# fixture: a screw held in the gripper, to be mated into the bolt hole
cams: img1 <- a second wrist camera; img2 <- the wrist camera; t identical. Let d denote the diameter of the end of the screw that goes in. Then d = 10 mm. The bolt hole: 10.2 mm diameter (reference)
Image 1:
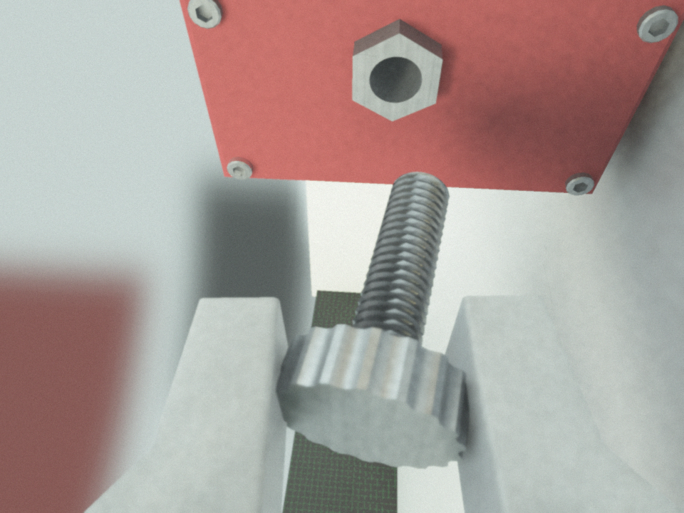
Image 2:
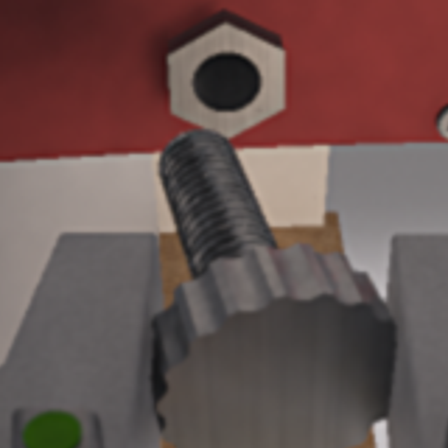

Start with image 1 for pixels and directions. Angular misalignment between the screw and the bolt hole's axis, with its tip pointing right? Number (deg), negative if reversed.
10.3
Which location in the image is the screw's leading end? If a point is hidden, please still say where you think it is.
(420, 192)
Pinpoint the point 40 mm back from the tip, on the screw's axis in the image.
(365, 421)
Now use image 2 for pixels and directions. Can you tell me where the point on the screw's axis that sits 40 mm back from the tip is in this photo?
(282, 387)
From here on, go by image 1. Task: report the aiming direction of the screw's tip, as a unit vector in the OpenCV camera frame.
[0.25, -0.76, 0.59]
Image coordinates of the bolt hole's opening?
(395, 80)
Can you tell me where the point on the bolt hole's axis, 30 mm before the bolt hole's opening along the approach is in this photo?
(393, 190)
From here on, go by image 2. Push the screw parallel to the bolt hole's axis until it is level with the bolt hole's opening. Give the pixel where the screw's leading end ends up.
(193, 62)
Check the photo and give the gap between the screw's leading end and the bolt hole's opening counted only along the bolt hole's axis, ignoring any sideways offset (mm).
26.6 mm
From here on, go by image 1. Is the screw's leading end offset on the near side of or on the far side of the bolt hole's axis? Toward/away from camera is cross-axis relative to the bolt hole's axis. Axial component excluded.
far side
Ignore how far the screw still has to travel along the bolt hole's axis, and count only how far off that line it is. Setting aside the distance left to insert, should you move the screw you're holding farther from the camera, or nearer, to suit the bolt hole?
Nearer
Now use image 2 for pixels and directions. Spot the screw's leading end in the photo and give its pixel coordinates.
(196, 161)
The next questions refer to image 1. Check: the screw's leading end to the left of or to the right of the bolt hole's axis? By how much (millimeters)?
right, 4.4 mm
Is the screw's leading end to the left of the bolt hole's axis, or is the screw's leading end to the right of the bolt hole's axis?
right
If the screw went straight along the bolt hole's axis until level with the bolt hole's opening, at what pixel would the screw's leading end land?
(418, 97)
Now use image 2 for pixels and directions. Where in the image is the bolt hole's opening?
(227, 82)
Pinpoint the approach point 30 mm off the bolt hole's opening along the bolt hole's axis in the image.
(237, 198)
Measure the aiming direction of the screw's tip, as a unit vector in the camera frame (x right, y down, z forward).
[-0.26, -0.63, 0.73]
